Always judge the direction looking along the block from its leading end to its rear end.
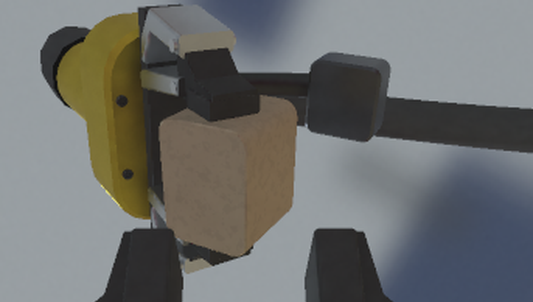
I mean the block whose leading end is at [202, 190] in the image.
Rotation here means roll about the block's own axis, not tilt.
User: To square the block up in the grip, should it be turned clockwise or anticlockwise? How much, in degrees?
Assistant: 2° clockwise
